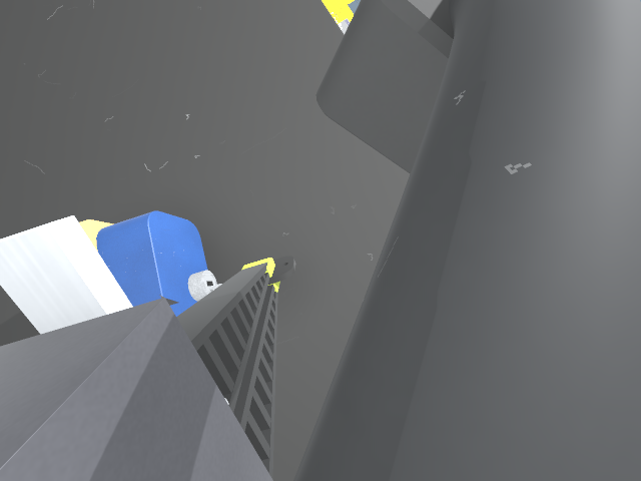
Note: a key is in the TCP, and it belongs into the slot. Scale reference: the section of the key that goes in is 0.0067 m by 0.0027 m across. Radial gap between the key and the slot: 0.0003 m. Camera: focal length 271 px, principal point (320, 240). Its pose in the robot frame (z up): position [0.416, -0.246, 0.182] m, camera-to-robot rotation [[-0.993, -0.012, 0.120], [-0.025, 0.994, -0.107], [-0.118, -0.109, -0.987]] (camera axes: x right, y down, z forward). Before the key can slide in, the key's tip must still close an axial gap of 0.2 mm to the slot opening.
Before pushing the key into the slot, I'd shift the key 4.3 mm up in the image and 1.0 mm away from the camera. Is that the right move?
Not yet. Tilt the key's rear end 3° towards the camera, pivoting on its tip. Roll it 27° clockwise, as seen from its rear end. Then make that move, and push it straight in.
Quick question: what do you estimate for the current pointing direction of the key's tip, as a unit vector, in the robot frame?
[0.95, 0.32, 0.05]
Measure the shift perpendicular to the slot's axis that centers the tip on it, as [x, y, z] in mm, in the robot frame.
[1.3, -4.2, -0.6]
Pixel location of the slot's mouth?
(209, 283)
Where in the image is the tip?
(211, 290)
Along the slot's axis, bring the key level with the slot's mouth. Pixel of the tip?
(211, 290)
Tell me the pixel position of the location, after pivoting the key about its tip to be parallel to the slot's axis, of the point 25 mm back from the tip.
(248, 279)
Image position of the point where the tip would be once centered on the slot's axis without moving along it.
(210, 283)
